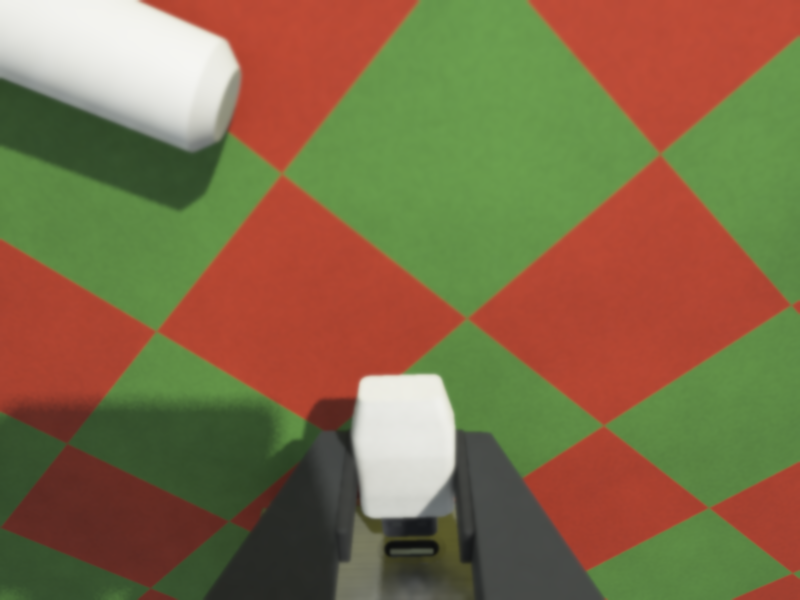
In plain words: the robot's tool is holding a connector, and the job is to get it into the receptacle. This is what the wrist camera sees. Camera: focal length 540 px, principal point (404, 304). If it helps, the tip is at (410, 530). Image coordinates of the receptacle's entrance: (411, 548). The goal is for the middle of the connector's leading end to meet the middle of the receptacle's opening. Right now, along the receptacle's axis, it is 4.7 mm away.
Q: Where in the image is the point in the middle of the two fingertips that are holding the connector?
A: (406, 444)

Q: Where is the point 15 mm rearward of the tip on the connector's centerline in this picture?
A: (405, 463)

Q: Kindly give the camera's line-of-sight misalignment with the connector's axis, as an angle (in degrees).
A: 34°

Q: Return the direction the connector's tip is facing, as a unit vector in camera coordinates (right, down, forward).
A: [0.05, 0.83, 0.55]

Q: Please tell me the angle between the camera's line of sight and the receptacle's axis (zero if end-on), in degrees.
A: 32°

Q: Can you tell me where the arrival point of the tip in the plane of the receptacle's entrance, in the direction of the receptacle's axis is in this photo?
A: (411, 548)

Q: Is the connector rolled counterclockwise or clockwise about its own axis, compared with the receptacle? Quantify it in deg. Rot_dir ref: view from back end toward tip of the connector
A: 0°

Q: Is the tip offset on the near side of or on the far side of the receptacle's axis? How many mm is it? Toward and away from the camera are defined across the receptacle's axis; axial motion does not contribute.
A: 0.0 mm

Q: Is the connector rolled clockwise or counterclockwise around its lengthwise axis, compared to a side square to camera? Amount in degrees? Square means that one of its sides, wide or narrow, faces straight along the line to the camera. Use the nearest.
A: clockwise, 3°

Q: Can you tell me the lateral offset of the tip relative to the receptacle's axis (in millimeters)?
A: 0.0 mm
